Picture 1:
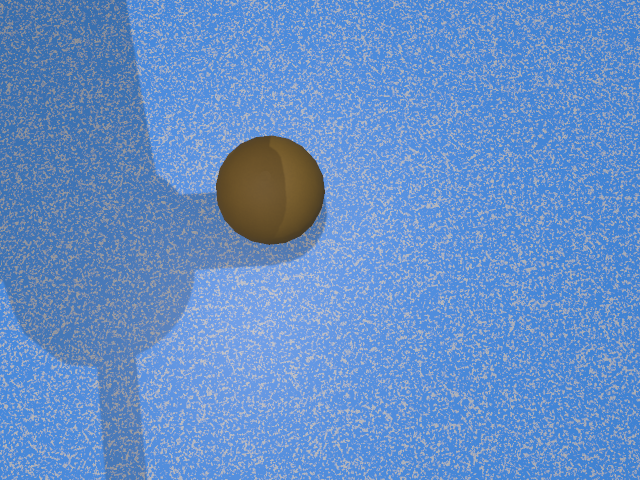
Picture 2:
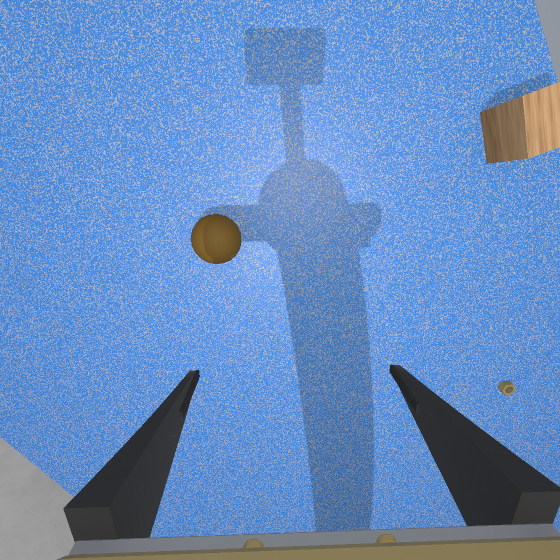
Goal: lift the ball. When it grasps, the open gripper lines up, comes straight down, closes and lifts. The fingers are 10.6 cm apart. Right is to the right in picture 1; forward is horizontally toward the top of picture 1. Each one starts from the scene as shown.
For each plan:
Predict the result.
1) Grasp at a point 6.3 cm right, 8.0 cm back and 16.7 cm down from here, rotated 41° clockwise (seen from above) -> The fingers miss it, and close on air.
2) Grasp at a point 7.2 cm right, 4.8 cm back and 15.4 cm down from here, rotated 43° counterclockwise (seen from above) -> It's held firmly, and lifts cleanly.
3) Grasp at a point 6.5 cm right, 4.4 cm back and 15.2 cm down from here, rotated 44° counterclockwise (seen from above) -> It's held firmly, and lifts cleanly.
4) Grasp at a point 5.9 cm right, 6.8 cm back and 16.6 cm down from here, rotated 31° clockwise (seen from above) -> It slips out as the fingers close.
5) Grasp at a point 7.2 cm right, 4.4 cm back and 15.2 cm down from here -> It's held firmly, and lifts cleanly.
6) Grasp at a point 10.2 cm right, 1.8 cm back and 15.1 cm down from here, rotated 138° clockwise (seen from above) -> A finger hits the ball on the way in.
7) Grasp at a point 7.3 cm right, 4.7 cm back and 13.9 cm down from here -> It slips out of the fingers as they lift.
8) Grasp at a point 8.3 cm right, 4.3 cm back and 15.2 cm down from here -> It's held firmly, and lifts cleanly.
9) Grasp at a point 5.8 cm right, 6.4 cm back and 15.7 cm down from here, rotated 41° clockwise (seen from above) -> It slips out as the fingers close.
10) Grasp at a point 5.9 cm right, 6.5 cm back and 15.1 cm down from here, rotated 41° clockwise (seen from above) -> A finger catches its edge, and pushes it aside.
